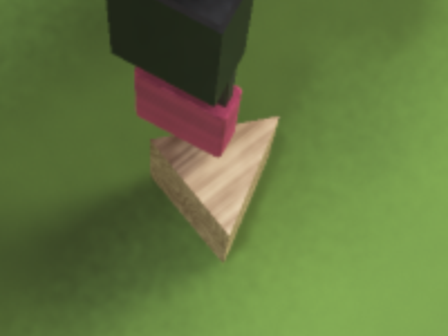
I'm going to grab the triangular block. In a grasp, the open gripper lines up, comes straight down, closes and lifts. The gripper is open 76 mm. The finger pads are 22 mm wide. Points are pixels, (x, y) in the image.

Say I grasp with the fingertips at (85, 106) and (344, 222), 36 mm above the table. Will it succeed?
Yes.
